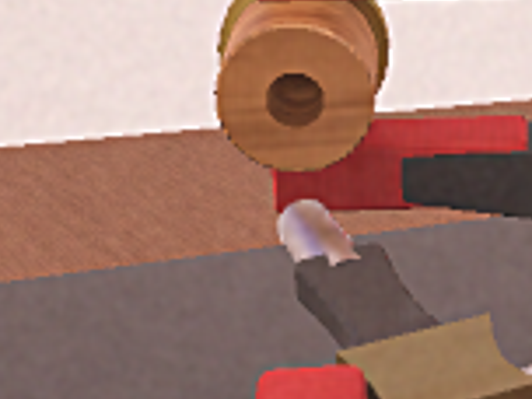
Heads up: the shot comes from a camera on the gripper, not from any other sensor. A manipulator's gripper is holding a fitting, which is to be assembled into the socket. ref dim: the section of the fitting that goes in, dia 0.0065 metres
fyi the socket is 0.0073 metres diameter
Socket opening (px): (295, 100)
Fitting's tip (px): (301, 222)
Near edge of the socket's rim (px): (299, 73)
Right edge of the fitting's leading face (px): (324, 222)
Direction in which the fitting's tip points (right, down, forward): [-0.42, -0.32, 0.85]
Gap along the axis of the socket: 12.8 mm
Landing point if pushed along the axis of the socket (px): (308, 179)
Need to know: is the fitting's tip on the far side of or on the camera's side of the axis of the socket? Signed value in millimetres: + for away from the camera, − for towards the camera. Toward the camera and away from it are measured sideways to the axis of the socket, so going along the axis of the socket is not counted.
10.3
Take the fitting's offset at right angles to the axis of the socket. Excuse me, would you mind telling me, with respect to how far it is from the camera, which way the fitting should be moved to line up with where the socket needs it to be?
Nearer the camera
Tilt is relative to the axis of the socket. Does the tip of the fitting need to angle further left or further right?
Further right
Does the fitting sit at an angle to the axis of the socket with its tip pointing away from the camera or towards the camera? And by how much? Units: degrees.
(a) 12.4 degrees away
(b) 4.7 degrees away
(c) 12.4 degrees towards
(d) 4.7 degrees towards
b
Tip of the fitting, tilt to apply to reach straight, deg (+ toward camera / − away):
4.7°
